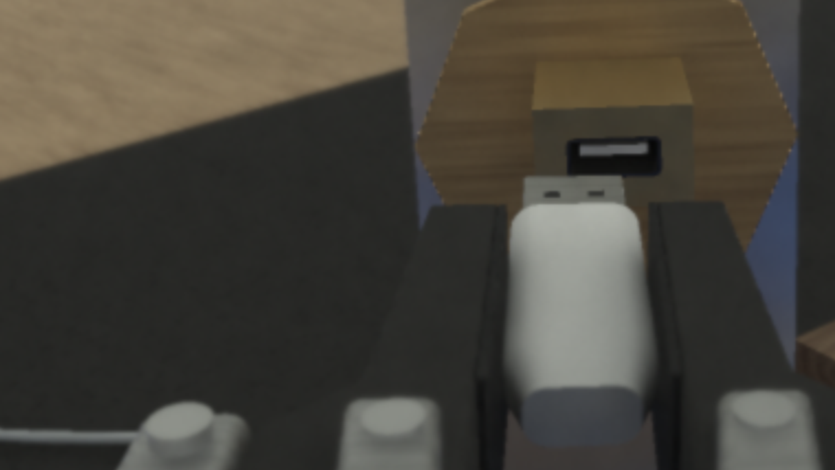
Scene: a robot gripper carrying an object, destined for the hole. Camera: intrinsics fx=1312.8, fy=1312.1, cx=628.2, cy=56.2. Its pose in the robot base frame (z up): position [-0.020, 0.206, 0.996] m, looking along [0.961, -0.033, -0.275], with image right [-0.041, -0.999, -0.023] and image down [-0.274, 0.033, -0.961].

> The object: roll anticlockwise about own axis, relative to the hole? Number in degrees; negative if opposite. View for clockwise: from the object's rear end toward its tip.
-1
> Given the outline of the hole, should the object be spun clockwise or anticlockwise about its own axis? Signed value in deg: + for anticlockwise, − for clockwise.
1
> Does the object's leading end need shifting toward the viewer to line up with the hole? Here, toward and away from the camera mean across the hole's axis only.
No
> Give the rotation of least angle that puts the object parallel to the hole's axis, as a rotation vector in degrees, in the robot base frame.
[0, 2, -1]
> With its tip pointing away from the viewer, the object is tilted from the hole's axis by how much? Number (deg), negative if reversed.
-2
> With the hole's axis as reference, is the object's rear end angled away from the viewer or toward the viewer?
Away
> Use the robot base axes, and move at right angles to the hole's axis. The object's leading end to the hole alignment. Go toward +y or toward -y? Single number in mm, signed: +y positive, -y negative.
-5.6
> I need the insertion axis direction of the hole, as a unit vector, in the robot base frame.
[1.00, 0.00, 0.00]
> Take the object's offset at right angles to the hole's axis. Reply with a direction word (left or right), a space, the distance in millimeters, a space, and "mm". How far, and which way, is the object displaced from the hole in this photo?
left 5.6 mm
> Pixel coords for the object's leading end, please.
(573,192)
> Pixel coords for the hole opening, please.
(614,157)
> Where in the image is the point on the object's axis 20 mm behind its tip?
(576,266)
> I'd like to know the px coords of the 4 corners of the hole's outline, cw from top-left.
(569,142), (657,139), (658,172), (570,175)
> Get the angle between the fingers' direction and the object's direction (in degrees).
1
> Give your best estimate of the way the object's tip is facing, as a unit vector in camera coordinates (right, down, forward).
[-0.06, -0.30, 0.95]
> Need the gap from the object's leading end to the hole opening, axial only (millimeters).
24.4
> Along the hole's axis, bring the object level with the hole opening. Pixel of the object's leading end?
(573,127)
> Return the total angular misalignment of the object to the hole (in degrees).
2
